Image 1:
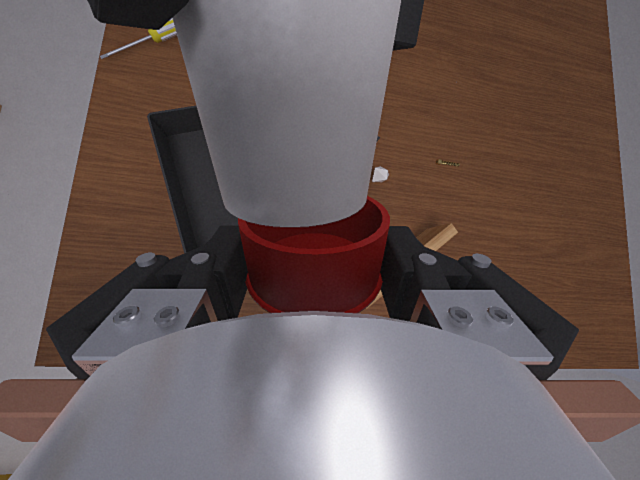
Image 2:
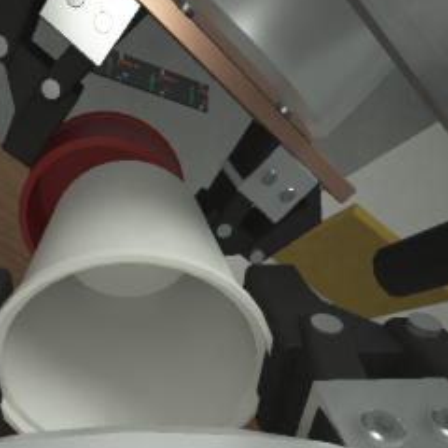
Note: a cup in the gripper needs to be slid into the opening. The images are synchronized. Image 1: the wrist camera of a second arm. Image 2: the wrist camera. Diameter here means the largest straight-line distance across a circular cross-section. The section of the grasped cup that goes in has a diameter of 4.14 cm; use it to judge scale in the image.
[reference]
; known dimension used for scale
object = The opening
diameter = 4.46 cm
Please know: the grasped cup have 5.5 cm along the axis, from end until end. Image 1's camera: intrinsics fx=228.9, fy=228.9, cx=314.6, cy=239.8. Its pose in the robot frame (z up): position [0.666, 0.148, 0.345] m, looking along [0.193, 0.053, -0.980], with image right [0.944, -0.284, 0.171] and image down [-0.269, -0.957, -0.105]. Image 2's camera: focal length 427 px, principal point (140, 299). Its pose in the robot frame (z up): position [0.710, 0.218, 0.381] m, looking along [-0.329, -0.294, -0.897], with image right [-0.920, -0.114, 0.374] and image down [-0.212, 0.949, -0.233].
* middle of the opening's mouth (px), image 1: (314, 210)
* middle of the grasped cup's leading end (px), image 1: (296, 193)
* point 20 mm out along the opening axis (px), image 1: (314, 147)
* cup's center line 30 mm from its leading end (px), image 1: (290, 68)
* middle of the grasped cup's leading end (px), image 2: (128, 236)
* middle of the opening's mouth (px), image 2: (104, 224)
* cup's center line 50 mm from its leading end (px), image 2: (130, 360)
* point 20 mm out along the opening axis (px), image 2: (101, 258)
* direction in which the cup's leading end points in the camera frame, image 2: [-0.03, -0.57, 0.82]
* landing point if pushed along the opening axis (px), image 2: (128, 224)
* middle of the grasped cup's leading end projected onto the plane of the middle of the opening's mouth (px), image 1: (297, 216)
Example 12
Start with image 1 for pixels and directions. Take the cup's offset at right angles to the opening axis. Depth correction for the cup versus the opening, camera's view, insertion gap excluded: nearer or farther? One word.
farther
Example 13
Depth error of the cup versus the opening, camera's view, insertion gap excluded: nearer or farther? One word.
nearer
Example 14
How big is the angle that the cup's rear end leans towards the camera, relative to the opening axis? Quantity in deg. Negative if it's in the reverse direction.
0
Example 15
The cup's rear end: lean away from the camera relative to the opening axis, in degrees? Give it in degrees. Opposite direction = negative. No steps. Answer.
0
